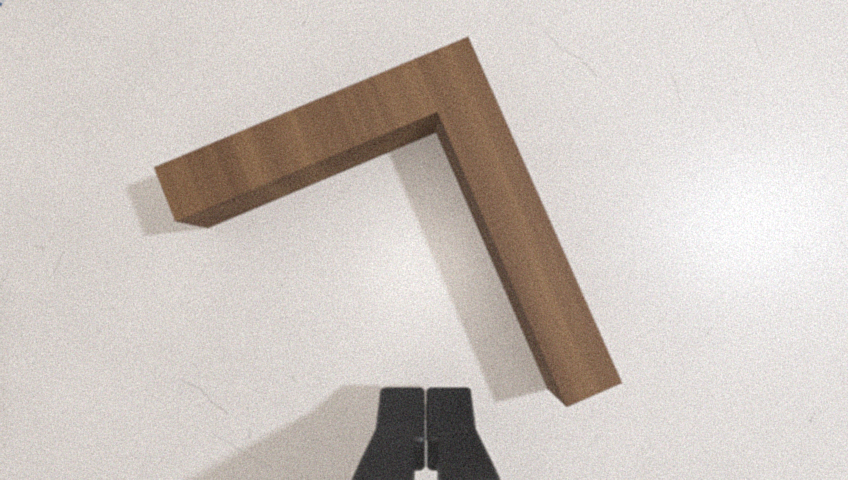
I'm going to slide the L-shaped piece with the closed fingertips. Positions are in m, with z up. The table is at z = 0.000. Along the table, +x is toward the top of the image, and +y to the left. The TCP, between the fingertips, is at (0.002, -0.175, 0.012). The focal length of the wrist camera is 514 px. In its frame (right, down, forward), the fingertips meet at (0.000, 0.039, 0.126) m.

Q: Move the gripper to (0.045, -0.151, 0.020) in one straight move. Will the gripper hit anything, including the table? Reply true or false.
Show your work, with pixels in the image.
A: Path of the gripper's tip: (425, 401) to (322, 223)
Height above the table: 0.012 m to 0.020 m
Nothing is in the way.
Answer: false

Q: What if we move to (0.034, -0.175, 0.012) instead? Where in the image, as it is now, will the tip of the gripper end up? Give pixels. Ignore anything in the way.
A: (425, 272)

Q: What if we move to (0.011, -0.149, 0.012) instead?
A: (320, 365)

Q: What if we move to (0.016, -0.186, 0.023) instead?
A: (476, 350)
